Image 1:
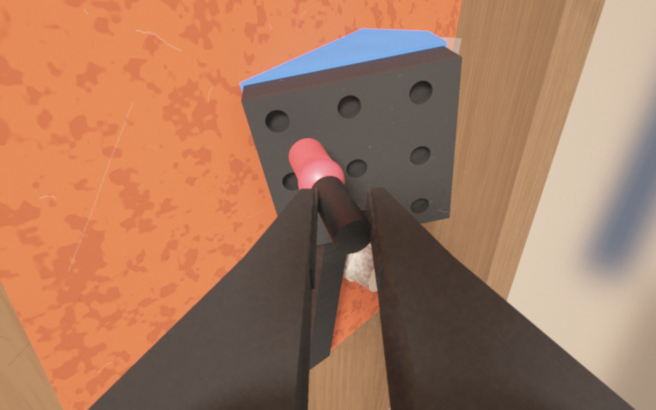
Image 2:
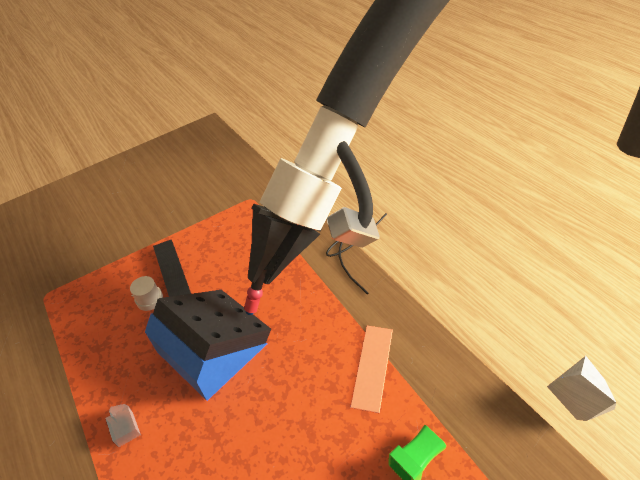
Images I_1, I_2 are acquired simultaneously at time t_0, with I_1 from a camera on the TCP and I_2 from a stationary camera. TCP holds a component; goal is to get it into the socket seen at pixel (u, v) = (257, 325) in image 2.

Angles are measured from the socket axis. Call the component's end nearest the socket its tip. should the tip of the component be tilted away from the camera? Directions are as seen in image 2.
no
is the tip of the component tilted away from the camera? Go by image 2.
yes
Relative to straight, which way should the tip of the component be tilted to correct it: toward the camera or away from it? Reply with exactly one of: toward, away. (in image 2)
toward
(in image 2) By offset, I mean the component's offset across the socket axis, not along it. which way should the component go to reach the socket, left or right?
right
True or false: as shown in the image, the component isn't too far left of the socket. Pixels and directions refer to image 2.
False
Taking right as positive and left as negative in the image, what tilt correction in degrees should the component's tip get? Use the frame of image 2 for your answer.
-5°
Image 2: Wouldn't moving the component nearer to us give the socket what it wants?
No
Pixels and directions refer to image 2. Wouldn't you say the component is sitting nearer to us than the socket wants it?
Yes
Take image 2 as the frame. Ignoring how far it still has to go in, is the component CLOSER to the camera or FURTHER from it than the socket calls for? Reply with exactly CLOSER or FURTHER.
CLOSER
